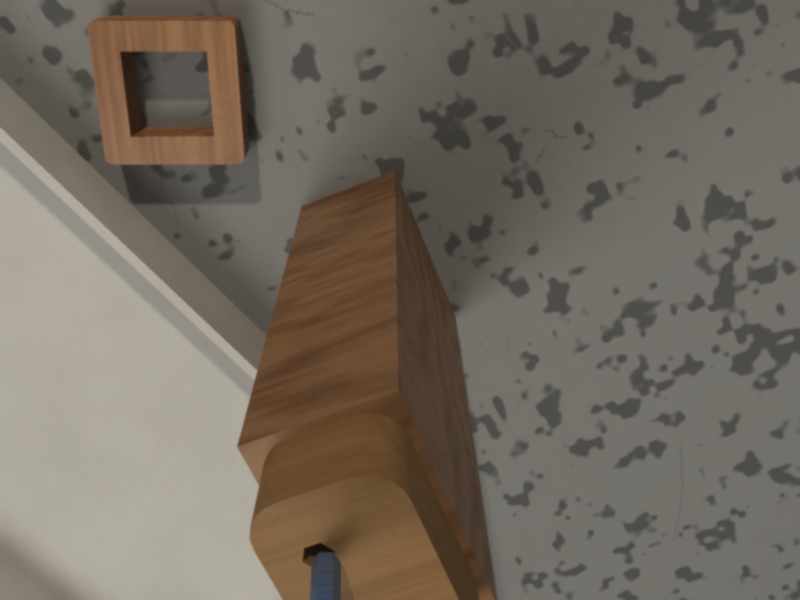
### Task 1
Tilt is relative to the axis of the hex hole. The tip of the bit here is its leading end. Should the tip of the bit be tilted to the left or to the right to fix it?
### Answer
The tip should be tilted to the right.

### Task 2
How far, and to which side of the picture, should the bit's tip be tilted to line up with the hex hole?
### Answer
3° to the right

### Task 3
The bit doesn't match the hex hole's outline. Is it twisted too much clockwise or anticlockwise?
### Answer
clockwise

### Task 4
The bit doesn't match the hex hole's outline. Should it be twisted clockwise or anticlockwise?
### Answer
anticlockwise

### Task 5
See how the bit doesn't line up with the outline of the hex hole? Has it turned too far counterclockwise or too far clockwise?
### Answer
clockwise

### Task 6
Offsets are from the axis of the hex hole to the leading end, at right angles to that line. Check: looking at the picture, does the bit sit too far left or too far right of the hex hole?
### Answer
Too far right
